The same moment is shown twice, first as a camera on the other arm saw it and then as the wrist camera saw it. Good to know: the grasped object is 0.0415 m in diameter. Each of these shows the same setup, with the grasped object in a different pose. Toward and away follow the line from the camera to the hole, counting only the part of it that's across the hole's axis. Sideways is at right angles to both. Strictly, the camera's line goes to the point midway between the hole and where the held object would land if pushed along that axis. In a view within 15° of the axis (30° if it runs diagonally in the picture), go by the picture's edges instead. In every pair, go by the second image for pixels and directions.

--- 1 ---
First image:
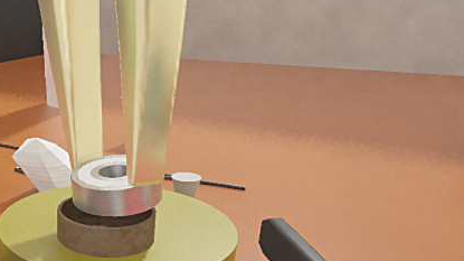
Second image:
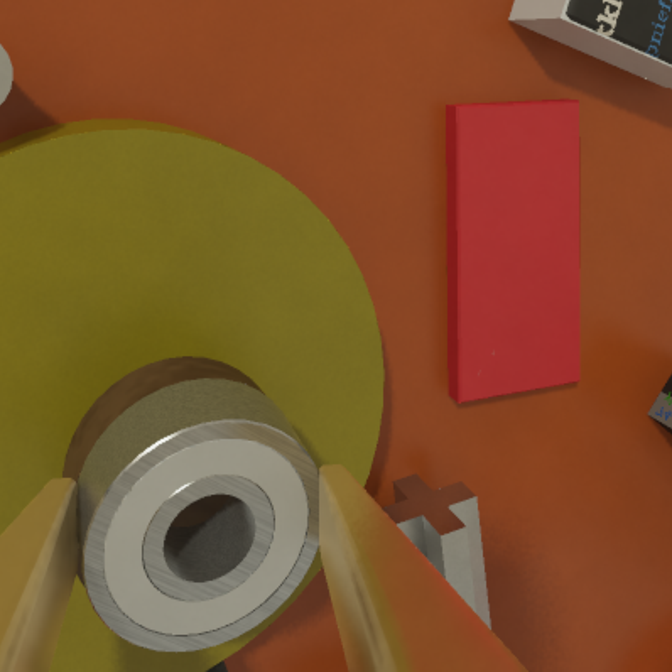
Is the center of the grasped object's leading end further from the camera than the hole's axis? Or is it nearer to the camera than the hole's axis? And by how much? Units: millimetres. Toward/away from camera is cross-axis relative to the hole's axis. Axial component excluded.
Nearer, 7 mm
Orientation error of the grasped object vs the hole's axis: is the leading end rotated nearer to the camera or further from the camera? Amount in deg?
Nearer, 7 degrees
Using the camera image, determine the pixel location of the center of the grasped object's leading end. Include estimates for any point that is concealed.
(191, 486)
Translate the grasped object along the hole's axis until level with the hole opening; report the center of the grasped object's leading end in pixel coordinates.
(185, 472)

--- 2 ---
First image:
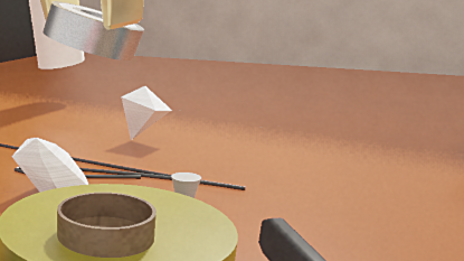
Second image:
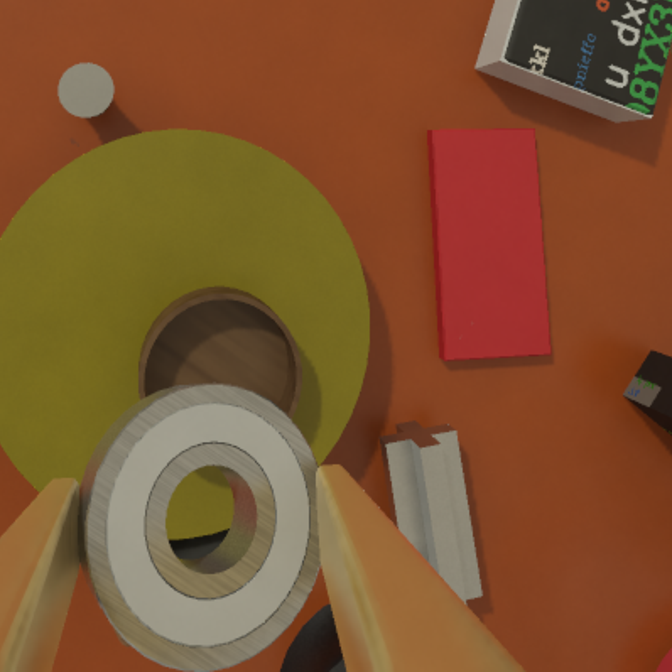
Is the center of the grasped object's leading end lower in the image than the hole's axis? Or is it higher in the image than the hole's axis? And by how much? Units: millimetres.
Lower, 4 mm
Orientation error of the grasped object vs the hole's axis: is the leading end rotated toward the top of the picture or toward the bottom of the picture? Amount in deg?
Down, 14 degrees
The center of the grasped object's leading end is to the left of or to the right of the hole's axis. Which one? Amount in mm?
Left, 13 mm
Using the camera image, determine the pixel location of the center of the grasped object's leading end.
(192, 508)
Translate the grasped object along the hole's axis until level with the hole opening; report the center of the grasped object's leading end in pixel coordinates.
(175, 394)

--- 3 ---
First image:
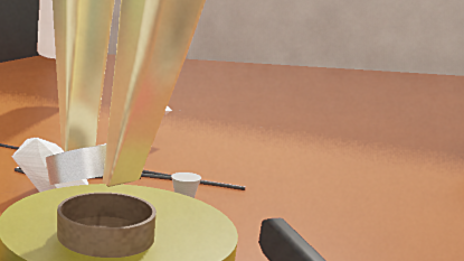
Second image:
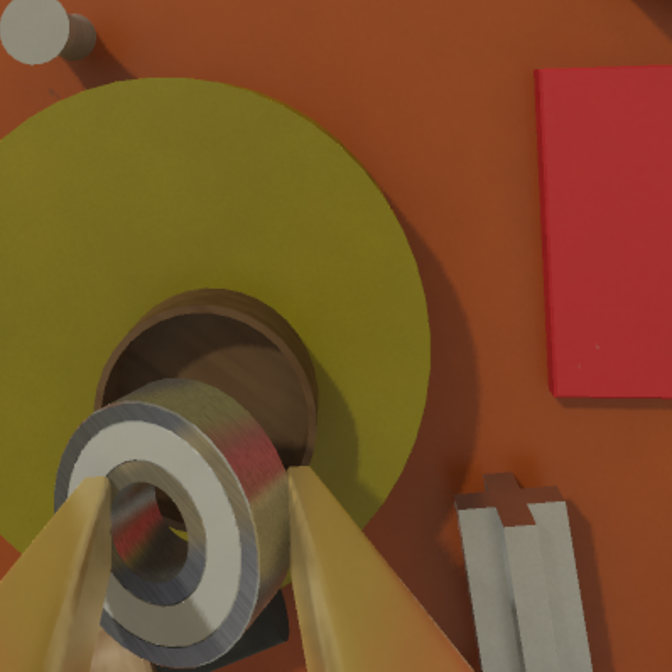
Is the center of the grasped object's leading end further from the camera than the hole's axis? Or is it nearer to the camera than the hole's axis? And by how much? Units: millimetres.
Further, 6 mm
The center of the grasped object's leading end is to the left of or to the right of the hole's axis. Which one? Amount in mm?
Right, 3 mm
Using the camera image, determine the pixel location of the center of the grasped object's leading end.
(190, 497)
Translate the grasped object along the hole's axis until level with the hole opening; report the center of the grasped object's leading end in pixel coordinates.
(206, 453)

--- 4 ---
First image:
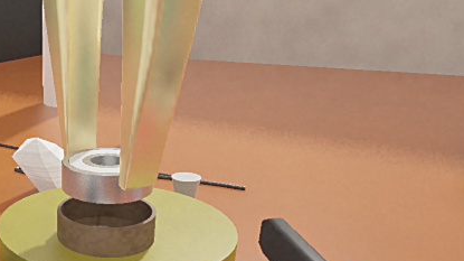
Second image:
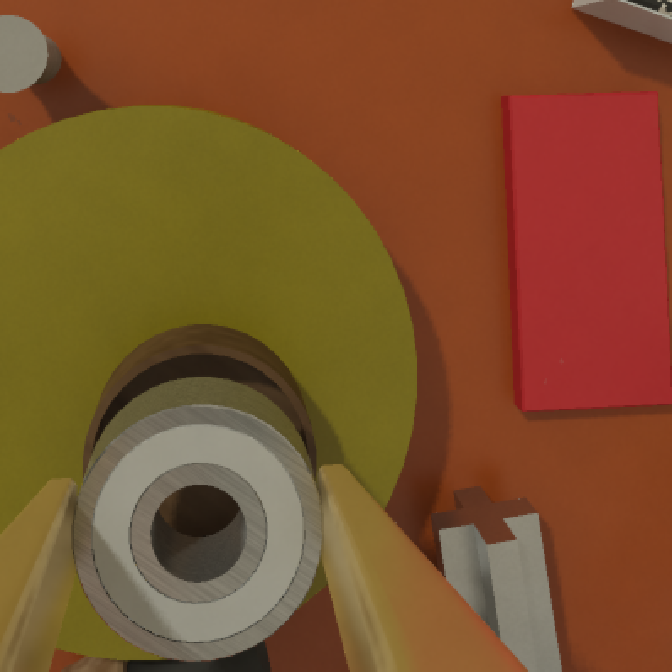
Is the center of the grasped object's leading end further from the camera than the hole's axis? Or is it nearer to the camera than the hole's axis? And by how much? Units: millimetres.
0 mm
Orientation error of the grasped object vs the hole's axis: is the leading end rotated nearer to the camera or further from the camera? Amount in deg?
0 degrees
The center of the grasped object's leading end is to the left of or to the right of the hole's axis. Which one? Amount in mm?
0 mm
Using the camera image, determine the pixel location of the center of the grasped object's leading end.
(199, 492)
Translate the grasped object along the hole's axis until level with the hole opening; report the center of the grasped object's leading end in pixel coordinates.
(200, 463)
